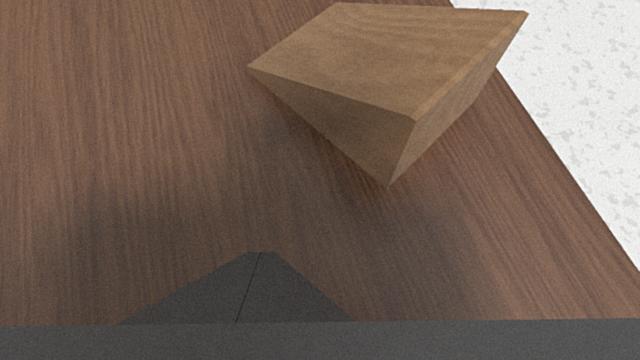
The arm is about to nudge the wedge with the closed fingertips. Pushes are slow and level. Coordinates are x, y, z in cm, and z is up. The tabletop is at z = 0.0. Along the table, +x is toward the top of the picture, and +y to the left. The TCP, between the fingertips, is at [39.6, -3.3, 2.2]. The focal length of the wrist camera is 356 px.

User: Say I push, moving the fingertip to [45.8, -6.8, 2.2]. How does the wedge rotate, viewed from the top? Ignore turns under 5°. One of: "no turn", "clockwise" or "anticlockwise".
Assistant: no turn

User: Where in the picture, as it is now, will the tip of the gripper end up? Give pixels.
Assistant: [379, 73]

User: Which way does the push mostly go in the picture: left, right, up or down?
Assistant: up

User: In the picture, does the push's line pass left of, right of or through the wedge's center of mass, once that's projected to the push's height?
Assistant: Through it
